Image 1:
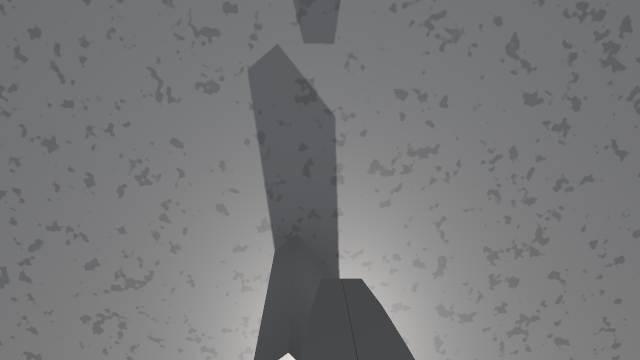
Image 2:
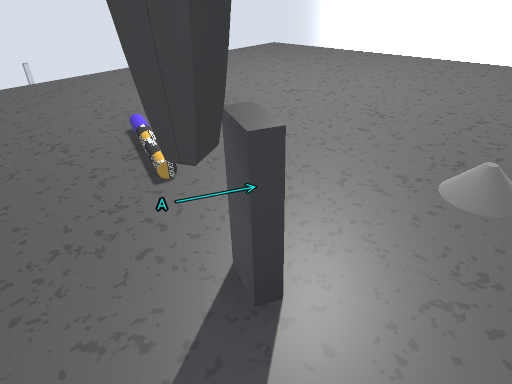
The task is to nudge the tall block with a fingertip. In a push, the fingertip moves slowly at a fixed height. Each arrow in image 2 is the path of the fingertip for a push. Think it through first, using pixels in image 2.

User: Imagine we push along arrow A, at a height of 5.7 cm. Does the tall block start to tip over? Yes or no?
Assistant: Center of mass: [253, 208]
Path: [176, 201] to [254, 186]
The push is 5.7 cm up, and the edge of the base is 0.8 cm past the center of mass.
Tipping takes table friction over about 0.1, and most tables have more.
Answer: Yes
